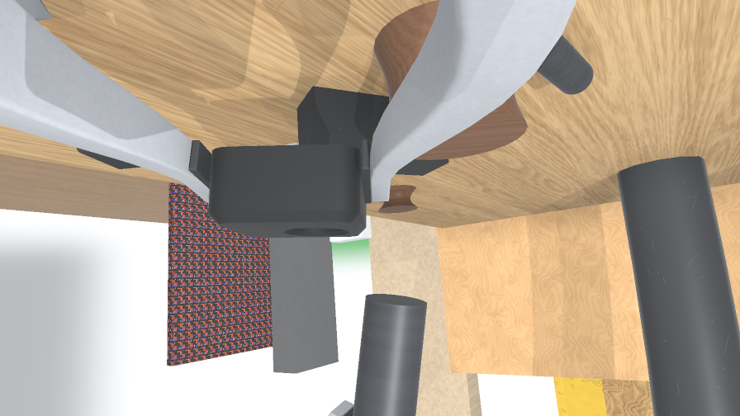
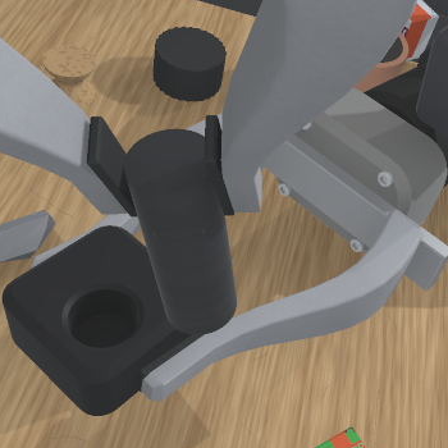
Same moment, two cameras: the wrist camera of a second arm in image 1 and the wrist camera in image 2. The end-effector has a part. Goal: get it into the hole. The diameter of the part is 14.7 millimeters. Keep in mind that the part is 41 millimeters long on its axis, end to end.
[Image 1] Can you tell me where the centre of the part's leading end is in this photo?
(396, 299)
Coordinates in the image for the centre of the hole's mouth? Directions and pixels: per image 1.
(316, 232)
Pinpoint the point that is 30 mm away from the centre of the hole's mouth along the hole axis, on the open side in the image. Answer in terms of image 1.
(315, 349)
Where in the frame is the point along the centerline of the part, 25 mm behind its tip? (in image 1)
(385, 405)
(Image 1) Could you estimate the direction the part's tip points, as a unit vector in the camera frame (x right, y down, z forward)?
[0.11, -0.99, 0.04]
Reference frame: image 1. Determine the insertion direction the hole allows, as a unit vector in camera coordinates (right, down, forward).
[-0.01, -0.98, 0.18]
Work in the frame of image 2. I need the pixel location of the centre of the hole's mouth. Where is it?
(103, 315)
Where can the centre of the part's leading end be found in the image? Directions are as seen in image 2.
(201, 304)
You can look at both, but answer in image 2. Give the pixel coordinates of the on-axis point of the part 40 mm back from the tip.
(171, 164)
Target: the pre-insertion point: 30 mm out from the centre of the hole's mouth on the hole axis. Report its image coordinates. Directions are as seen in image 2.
(97, 228)
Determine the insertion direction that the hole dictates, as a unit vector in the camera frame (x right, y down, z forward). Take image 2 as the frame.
[-0.17, 0.66, 0.73]
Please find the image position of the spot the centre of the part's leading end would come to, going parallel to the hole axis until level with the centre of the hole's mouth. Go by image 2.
(196, 348)
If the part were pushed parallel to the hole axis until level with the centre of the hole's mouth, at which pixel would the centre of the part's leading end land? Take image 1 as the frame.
(395, 226)
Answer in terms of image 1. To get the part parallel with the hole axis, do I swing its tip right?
No
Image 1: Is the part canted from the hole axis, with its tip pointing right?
Yes
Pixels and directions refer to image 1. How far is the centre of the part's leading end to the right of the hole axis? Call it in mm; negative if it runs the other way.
20.0
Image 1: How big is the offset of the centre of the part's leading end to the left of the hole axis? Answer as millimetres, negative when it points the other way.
-20.0
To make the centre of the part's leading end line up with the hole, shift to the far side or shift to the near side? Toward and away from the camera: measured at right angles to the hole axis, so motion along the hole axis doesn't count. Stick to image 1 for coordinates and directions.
Far side
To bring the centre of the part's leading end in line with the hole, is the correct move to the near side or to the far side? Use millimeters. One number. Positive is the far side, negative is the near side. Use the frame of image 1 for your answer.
10.5
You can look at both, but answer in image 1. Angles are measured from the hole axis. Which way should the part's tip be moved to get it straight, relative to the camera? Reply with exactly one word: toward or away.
away
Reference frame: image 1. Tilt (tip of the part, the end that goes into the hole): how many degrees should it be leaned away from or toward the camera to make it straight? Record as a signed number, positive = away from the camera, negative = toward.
8°
